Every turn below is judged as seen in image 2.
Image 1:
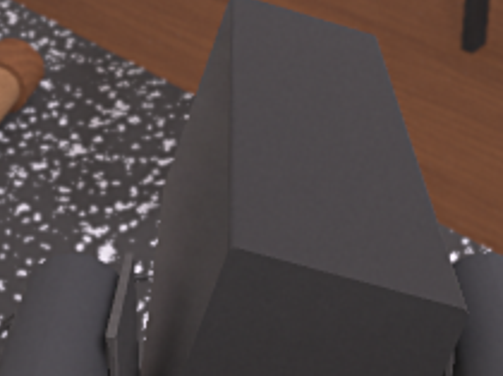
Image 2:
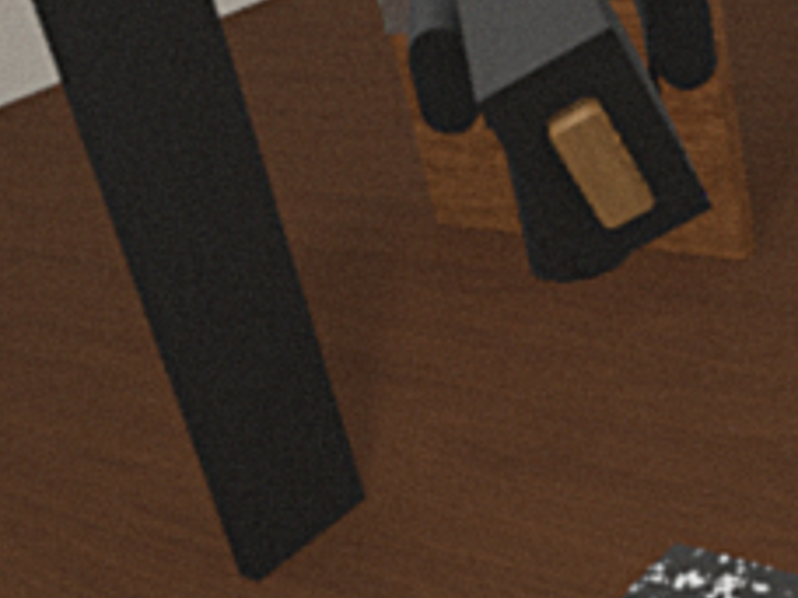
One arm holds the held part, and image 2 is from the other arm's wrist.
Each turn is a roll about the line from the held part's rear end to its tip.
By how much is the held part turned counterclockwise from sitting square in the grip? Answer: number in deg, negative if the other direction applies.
18.9
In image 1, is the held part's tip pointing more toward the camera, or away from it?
Away
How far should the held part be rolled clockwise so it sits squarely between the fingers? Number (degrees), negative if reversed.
18.9
